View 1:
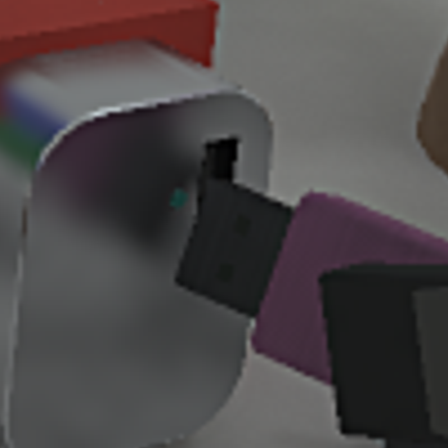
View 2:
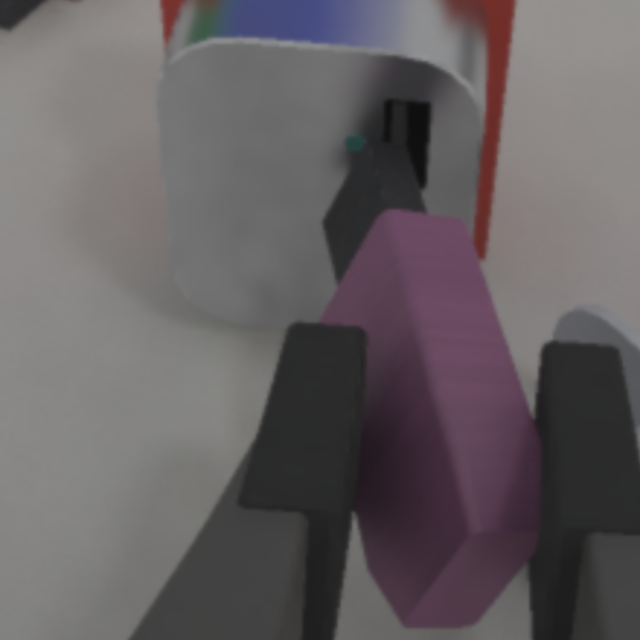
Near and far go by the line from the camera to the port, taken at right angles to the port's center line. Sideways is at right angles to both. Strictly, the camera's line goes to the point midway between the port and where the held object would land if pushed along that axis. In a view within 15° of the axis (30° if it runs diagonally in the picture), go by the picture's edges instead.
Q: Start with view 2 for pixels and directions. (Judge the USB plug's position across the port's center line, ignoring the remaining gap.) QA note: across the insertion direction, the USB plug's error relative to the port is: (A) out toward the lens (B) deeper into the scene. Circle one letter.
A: B
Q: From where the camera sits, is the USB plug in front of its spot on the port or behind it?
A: behind
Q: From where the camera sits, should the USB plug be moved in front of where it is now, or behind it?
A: in front
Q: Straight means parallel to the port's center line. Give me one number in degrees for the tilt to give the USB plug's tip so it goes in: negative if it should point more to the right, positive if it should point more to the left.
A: -17°
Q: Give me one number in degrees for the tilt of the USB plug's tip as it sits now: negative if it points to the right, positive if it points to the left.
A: +17°
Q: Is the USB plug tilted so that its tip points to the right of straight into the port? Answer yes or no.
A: no
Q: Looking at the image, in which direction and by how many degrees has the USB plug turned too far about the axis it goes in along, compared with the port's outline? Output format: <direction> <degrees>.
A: clockwise 22
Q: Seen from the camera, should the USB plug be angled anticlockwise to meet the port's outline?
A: Yes
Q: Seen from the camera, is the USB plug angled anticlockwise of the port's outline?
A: No
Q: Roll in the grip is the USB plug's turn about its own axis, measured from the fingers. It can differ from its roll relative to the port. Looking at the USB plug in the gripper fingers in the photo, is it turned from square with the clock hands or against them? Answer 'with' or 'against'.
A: with
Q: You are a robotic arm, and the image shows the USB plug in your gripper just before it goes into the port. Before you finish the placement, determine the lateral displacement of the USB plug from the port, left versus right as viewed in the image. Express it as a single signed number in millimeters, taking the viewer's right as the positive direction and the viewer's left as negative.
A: -3.8 mm
